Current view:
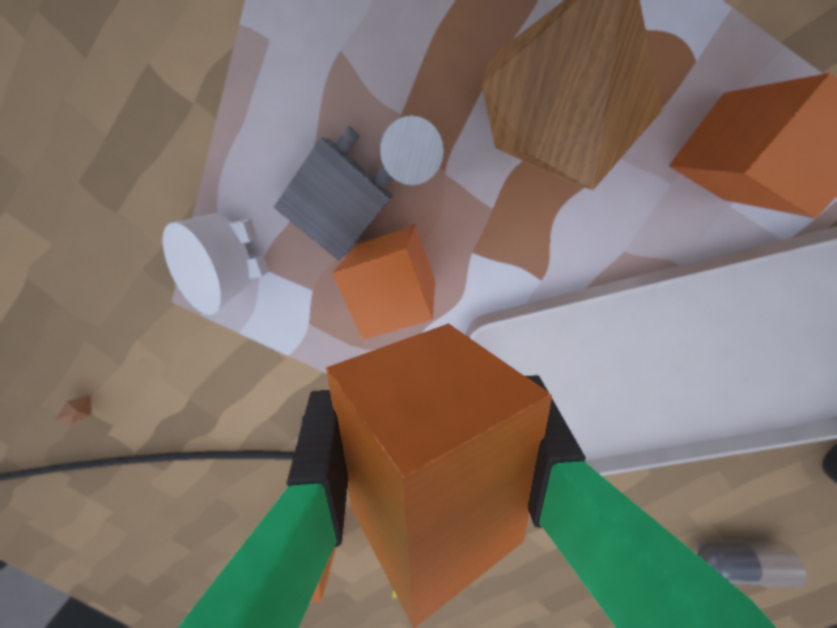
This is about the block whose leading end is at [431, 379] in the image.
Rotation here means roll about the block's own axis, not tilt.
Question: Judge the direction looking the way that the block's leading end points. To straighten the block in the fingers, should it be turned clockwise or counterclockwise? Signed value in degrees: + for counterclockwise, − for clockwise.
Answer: 28
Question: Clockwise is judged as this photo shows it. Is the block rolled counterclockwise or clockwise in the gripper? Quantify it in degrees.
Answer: 28° counterclockwise
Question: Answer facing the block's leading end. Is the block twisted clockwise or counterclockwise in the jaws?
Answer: Counterclockwise
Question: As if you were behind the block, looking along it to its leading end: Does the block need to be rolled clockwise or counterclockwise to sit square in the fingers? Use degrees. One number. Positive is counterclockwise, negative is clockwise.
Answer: 28
